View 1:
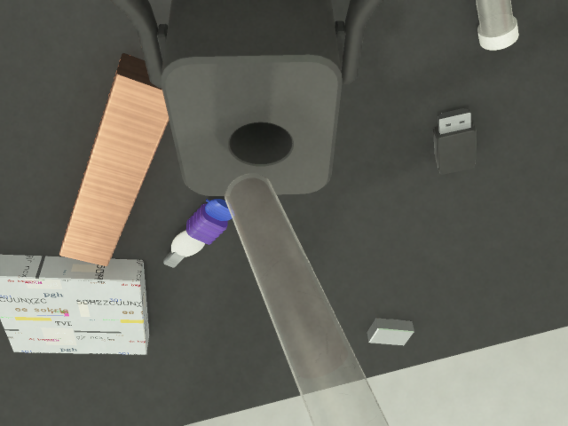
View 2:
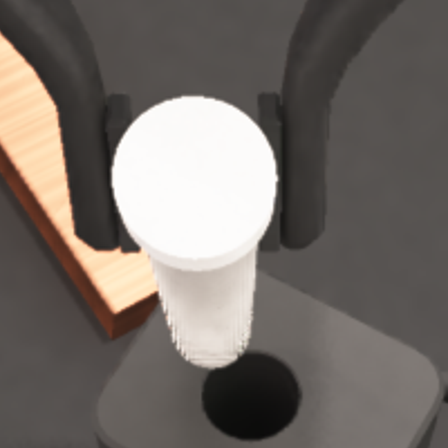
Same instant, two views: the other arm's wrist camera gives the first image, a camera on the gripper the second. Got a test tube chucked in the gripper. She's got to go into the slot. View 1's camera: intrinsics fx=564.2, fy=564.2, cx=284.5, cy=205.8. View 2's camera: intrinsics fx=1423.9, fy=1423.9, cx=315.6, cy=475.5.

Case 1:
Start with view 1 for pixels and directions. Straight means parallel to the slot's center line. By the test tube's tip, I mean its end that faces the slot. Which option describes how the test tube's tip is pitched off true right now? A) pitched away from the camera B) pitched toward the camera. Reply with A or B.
A

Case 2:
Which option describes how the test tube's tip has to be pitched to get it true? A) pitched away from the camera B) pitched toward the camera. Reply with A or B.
B

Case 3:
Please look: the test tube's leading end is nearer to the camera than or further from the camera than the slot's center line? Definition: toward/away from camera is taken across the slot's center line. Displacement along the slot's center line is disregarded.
further
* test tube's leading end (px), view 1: [247, 190]
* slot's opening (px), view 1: [260, 145]
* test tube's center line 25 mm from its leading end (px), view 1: [278, 261]
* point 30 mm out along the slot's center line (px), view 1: [262, 249]
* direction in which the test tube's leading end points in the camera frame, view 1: [-0.32, -0.65, 0.69]
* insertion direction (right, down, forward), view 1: [-0.03, -0.81, 0.58]
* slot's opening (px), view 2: [250, 394]
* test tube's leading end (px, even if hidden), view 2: [211, 329]
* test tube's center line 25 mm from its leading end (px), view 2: [208, 303]
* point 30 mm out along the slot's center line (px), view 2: [250, 301]
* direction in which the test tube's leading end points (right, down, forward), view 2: [-0.06, 0.04, 1.00]
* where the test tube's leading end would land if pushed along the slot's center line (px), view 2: [212, 350]
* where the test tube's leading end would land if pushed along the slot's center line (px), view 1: [247, 169]

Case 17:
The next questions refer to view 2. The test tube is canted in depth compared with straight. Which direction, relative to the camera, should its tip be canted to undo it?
Toward the camera

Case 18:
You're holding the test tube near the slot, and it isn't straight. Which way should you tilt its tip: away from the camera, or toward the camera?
toward
